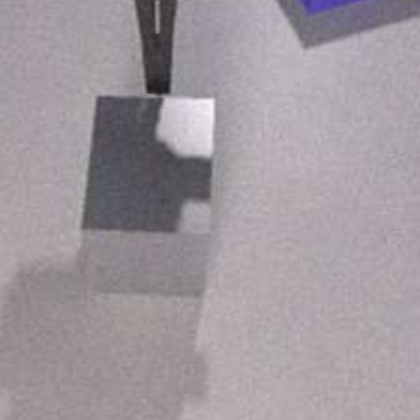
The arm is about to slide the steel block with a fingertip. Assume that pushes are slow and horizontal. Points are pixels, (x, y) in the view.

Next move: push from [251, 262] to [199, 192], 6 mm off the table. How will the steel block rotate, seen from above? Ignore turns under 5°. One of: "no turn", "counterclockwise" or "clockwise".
counterclockwise
